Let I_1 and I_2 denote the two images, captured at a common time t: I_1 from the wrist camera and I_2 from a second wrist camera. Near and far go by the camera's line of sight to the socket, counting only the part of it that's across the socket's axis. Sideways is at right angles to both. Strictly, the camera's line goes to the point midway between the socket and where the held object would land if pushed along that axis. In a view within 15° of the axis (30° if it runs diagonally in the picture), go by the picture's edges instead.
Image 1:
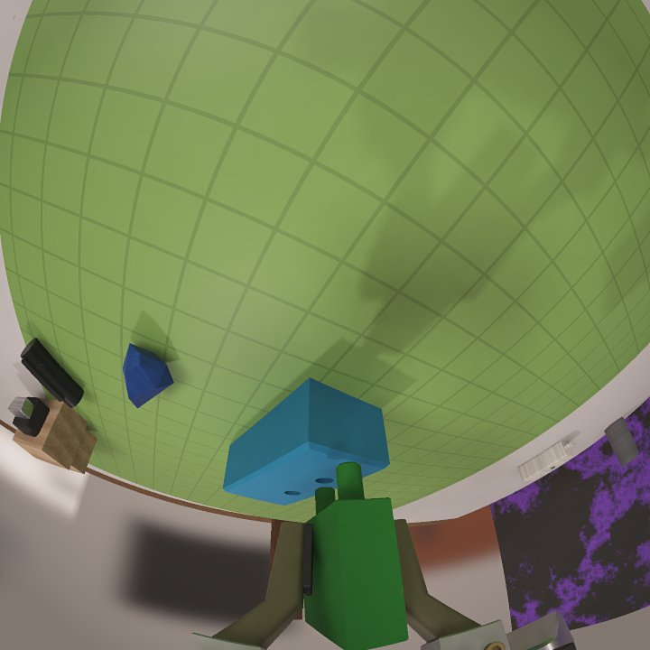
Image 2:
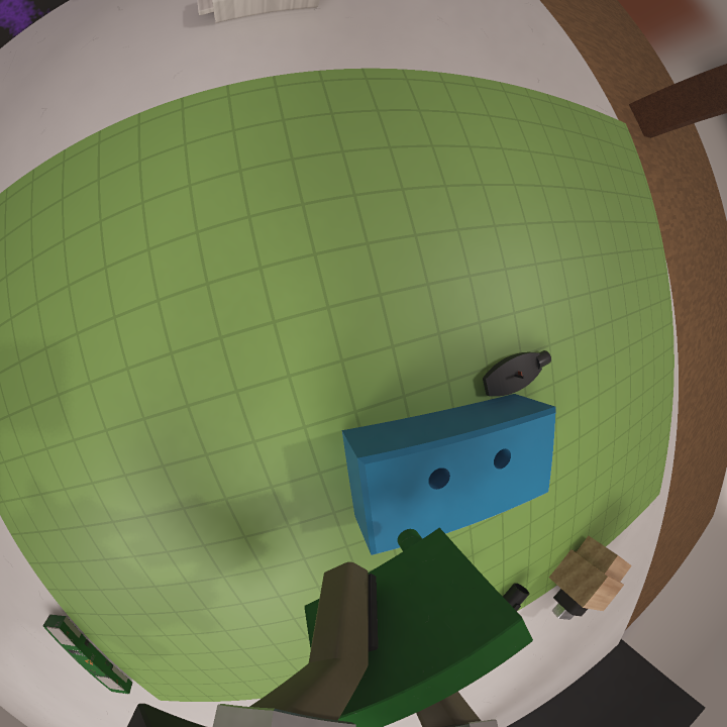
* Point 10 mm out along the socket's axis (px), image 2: [487, 479]
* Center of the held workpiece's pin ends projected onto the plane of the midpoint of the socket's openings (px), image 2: [364, 540]
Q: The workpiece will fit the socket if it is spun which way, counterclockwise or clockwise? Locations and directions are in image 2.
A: clockwise
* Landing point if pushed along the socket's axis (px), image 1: [334, 450]
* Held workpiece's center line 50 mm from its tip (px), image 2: [429, 677]
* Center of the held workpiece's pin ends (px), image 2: [371, 558]
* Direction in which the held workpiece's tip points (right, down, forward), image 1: [-0.05, -0.68, 0.73]
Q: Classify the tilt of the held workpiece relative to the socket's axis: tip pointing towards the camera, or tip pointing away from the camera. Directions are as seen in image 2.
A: Away
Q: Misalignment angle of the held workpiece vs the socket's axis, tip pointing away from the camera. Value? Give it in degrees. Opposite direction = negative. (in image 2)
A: +2.3
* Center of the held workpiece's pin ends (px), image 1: [335, 478]
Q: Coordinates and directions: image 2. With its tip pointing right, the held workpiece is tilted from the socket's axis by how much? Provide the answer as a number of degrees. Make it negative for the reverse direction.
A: -1.5
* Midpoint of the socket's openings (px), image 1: [307, 487]
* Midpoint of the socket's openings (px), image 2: [472, 468]
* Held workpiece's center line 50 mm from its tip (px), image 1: [345, 620]
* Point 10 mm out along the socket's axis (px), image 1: [307, 506]
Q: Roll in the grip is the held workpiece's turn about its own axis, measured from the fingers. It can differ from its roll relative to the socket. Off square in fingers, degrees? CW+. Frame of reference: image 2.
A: +14.9°
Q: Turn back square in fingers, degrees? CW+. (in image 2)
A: -14.9°
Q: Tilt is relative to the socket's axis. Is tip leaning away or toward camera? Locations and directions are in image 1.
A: toward
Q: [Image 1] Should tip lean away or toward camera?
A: away
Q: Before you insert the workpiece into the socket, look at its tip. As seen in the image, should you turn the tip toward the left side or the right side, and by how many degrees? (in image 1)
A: The right side, 2.1 degrees
